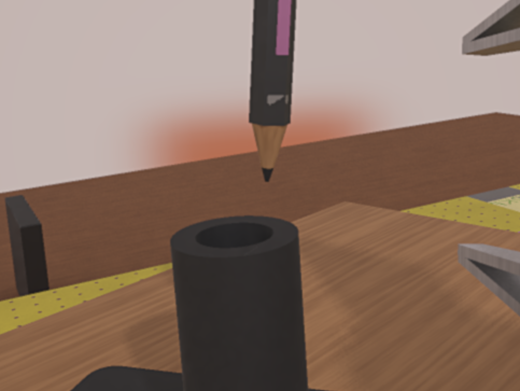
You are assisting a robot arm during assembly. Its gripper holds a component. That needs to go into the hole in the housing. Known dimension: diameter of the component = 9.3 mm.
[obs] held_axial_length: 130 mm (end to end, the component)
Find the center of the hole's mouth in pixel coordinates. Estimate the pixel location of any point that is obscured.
(234, 234)
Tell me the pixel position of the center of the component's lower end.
(266, 181)
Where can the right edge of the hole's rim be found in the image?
(273, 231)
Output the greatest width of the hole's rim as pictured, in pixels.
79
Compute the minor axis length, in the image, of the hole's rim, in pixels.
25
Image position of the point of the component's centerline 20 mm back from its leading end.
(271, 91)
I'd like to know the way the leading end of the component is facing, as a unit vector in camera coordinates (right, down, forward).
[-0.04, 0.99, 0.15]
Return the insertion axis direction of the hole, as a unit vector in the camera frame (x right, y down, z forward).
[0.07, 0.99, 0.16]
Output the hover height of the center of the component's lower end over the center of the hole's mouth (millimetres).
8.8
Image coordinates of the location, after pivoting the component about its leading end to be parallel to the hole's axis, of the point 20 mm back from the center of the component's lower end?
(260, 91)
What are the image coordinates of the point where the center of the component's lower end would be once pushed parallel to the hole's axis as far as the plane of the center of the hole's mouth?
(269, 219)
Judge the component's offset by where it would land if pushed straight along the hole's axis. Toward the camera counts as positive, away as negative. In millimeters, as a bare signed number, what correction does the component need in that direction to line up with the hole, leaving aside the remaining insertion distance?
8.6
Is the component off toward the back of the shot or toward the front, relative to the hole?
Toward the back
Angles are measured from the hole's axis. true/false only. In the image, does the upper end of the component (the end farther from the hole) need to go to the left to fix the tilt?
true
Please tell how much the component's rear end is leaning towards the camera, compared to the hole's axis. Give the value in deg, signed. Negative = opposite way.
0
